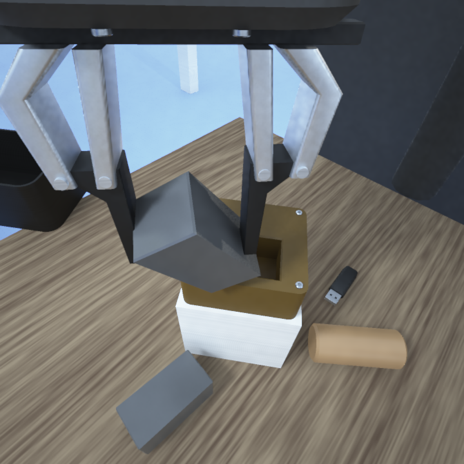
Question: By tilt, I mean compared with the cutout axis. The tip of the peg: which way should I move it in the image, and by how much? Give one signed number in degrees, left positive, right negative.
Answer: 28°
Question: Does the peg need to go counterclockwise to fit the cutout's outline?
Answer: No
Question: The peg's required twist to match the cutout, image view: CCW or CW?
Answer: CW
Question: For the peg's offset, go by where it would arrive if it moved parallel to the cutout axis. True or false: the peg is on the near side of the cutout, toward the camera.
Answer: True
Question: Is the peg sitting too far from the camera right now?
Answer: No
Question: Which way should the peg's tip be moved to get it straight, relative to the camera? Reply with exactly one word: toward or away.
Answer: toward
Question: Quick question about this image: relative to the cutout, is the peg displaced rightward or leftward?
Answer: It's displaced leftward.
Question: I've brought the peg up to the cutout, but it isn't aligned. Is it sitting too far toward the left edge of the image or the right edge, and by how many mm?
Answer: The left edge, 14.1 mm
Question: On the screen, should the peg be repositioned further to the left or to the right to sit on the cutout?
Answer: It should be repositioned further to the right.
